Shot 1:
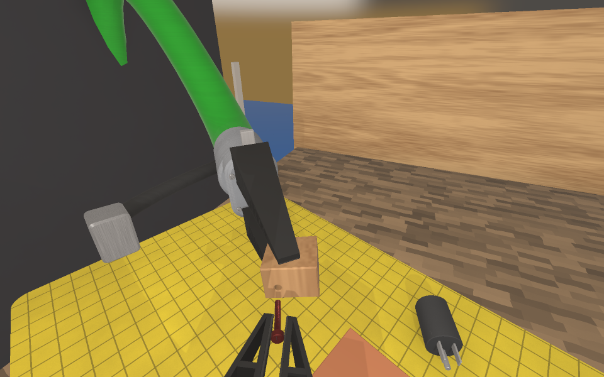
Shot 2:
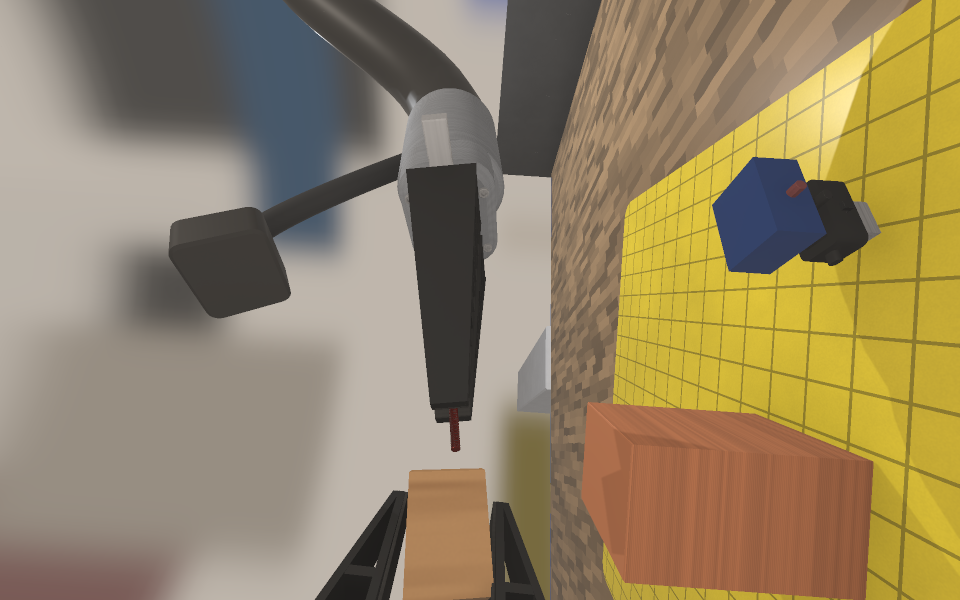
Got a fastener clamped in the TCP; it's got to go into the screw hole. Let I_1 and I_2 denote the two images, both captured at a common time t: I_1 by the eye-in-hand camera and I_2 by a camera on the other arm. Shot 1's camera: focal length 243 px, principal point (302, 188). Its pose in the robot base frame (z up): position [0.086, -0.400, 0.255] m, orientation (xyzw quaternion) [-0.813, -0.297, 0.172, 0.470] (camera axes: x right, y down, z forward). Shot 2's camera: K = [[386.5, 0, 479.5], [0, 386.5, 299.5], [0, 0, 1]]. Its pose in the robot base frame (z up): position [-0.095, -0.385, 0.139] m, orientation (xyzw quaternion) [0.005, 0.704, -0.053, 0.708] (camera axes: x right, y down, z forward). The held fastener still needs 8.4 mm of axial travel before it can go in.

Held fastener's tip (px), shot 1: (277, 301)
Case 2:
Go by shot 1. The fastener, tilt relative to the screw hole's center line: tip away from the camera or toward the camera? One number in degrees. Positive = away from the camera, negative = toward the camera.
3
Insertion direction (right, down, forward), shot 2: [0.07, 0.74, -0.66]
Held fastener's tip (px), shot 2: (455, 449)
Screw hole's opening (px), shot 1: (277, 288)
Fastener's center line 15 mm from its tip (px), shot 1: (277, 328)
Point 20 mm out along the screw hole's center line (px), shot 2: (453, 412)
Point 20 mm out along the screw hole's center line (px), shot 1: (271, 321)
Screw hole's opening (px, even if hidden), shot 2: (455, 477)
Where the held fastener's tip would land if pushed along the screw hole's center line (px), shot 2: (456, 478)
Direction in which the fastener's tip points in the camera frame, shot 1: [-0.09, -0.36, 0.93]
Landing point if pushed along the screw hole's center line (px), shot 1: (279, 288)
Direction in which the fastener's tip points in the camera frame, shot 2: [0.10, 0.65, -0.76]
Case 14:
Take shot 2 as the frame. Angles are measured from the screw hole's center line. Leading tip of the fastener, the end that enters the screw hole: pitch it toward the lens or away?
Away
